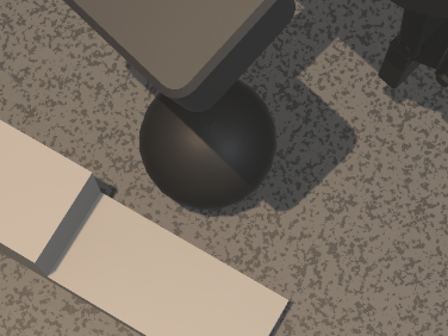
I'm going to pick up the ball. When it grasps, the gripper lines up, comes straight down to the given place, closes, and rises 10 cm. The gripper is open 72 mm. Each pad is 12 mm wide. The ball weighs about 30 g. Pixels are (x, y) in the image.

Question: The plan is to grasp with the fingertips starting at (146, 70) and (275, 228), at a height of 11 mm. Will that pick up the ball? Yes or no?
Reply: Yes
